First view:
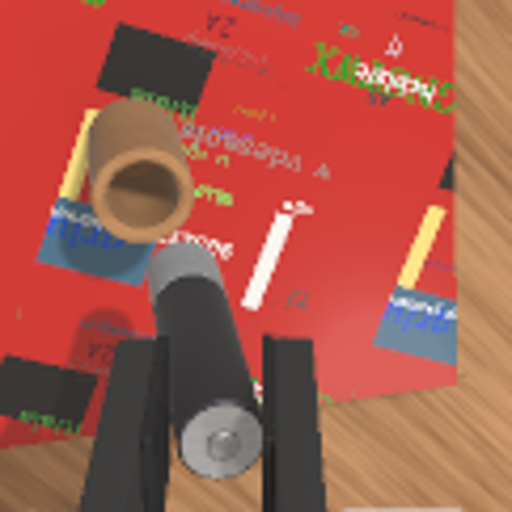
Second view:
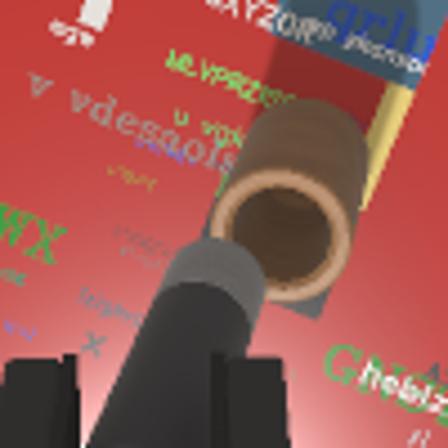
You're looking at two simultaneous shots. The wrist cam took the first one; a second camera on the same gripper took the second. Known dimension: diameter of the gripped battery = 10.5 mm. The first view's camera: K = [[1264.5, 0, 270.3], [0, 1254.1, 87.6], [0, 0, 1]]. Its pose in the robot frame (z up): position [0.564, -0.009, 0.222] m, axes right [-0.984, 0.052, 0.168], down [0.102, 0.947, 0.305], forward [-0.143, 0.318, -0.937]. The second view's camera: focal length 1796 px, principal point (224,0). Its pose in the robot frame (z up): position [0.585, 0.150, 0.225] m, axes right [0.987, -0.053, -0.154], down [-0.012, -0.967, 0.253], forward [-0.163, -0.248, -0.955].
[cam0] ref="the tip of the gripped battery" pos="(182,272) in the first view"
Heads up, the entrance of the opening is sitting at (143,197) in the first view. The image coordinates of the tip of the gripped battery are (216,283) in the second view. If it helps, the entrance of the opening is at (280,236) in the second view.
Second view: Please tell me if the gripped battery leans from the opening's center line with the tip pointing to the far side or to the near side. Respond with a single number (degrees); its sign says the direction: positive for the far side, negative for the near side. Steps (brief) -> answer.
If it were straight, the gripped battery would be seen about 25° from end-on
It's seen about 25° from end-on
Its tail end leans 25 - 25 = 0°
=> 0
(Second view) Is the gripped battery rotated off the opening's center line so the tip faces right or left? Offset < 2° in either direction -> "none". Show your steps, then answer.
Tip at (216,283)
30 mm back along its center line: (162,422)
If it were straight, that would be at (161,422)
The difference has a component of 0.2 px right
At about 11.44 px/mm, that's 0.2 / 11.44 = 0.0 mm
Its tail end leans asin(0.0 / 30) = 0° that way
=> none
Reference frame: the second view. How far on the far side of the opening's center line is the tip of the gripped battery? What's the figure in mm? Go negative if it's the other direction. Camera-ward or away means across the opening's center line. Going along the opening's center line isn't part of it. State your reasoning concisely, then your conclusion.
The second view: tip at (216,283), opening at (280,236)
The first view: tip at (182,272), opening at (143,197)
Let g be the gap along the axis, d the offset away from the second view's camera, and s the offset to the right in the second view
s ≈ -4.8 mm
In the second view it looks 6.6 mm out along the axis: 0.4 g + 0.92 d + 0.03 s = 6.6
In the first view it looks 11.9 mm out along the axis: 0.39 g - 0.82 d - 0.41 s = 11.9
Solving: g = 21.4 mm, d = -2.0 mm
=> -2.0
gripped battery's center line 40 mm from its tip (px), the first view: (217,422)
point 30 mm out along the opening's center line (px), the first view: (159,280)
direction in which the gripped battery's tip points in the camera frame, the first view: [-0.17, -0.31, 0.94]
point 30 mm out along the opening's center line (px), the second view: (242,351)
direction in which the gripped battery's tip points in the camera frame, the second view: [0.15, -0.25, 0.96]
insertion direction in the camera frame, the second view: [0.15, -0.25, 0.96]
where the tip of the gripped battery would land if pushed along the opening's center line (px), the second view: (245,208)
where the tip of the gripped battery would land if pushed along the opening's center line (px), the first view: (169,214)
